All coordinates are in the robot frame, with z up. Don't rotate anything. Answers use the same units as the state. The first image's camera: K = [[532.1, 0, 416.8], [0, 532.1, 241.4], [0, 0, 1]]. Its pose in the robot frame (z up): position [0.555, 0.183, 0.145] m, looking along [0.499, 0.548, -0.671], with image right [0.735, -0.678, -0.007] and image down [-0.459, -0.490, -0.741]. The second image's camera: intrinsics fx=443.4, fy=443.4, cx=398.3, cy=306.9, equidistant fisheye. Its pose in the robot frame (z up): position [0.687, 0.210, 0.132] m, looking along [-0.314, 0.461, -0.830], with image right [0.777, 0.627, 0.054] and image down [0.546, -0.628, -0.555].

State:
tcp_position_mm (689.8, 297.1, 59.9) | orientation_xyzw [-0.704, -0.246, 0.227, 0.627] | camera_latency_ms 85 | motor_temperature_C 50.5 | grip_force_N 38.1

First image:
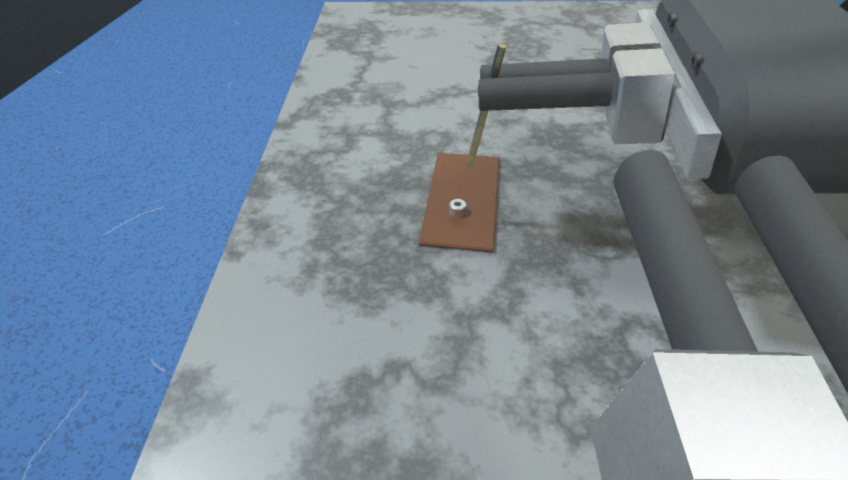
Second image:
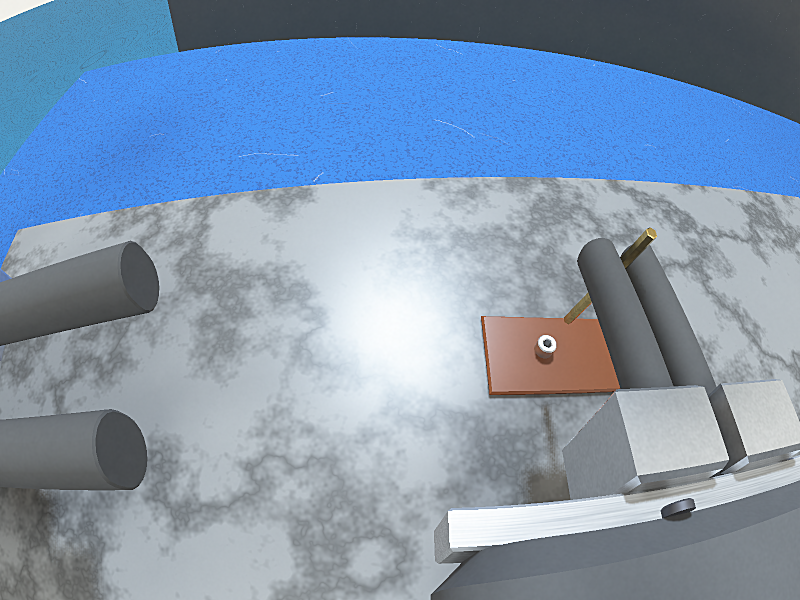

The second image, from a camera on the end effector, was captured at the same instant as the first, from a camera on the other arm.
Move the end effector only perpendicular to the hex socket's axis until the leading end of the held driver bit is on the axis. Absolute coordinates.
(688.6, 300.9, 59.9)

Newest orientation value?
[-0.704, -0.246, 0.227, 0.627]

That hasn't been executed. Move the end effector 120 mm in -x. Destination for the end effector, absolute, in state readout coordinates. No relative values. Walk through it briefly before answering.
Now at (689.8, 297.1, 59.9)
Move by (-120.0, 0.0, 0.0)
x: 689.8 - 120.0 = 569.8
y: 297.1 + 0.0 = 297.1
z: 59.9 + 0.0 = 59.9
=> (569.8, 297.1, 59.9)
